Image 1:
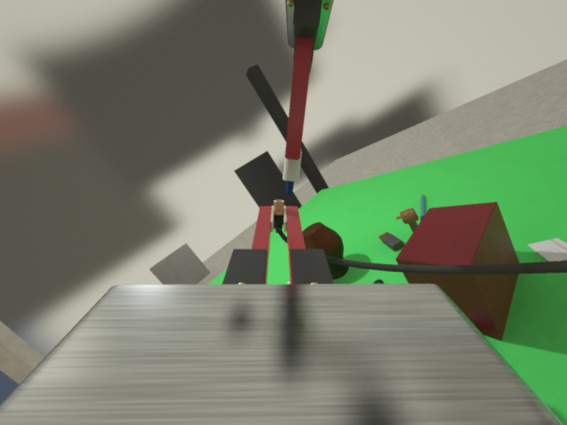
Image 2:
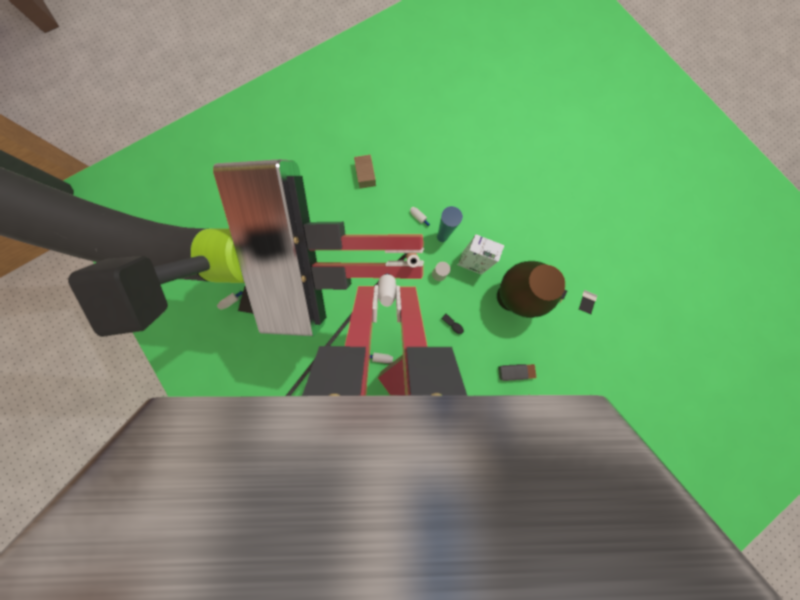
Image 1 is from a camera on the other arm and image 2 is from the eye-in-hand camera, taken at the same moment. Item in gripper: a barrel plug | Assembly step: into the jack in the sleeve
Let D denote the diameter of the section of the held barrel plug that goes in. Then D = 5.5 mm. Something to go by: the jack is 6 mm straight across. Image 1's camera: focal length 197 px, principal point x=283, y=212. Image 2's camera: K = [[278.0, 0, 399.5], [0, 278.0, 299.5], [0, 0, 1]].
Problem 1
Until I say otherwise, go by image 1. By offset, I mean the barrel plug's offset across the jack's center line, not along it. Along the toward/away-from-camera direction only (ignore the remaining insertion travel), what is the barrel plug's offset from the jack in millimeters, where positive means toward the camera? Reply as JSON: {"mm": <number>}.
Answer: {"mm": 22}
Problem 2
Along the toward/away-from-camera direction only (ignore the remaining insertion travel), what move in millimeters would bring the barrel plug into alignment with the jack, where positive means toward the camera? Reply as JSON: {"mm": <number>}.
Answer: {"mm": -22}
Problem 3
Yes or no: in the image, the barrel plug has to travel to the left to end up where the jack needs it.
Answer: Yes
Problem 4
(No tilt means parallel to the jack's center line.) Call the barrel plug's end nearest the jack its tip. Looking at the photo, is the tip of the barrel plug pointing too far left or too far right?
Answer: It's pointing too far left.
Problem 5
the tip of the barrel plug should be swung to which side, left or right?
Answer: right
